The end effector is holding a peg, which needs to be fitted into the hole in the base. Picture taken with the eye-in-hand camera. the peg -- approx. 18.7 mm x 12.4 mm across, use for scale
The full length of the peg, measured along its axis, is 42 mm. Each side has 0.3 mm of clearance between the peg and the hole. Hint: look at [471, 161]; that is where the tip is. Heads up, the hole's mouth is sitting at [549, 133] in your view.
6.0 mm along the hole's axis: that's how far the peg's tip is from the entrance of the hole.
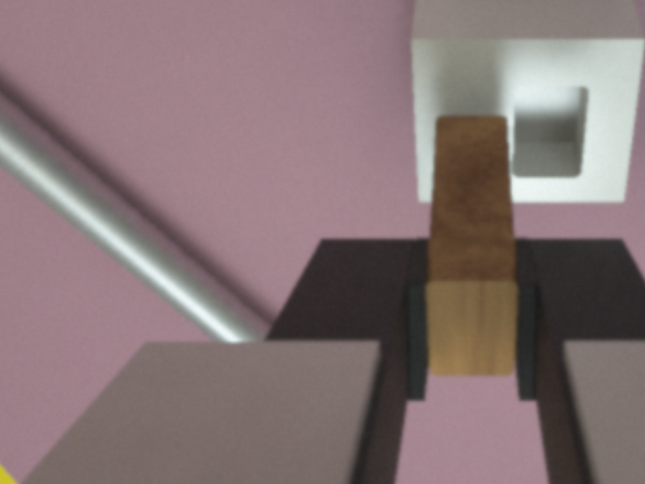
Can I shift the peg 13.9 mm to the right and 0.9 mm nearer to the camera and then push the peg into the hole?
Yes. It's already straight, so go ahead.
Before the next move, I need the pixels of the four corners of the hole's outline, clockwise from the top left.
[514, 86], [589, 86], [581, 177], [511, 177]
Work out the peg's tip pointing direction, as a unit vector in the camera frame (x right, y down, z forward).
[0.00, -0.66, 0.75]
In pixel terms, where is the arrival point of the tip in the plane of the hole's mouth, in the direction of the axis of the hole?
[471, 142]
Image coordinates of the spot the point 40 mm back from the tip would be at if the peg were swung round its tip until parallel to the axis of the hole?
[471, 319]
